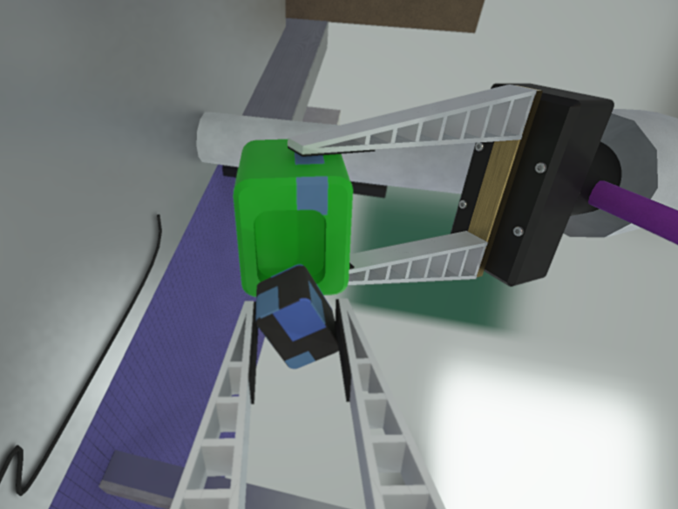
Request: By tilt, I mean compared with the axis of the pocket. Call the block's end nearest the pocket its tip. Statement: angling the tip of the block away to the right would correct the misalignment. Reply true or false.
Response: true
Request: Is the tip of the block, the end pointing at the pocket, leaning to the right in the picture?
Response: No
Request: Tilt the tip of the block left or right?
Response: Right
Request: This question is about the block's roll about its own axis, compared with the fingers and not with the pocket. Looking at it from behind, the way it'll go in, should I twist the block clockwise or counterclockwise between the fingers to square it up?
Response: clockwise
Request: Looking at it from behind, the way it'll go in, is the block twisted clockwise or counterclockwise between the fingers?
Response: counterclockwise
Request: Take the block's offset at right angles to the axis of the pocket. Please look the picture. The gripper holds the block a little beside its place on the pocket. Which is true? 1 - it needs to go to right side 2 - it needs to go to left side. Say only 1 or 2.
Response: 2
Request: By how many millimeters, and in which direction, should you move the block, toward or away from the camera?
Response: 14.9 mm toward the camera
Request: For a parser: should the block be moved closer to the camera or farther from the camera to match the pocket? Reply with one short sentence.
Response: It should be moved closer to the camera.
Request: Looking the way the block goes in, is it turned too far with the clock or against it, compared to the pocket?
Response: Against it
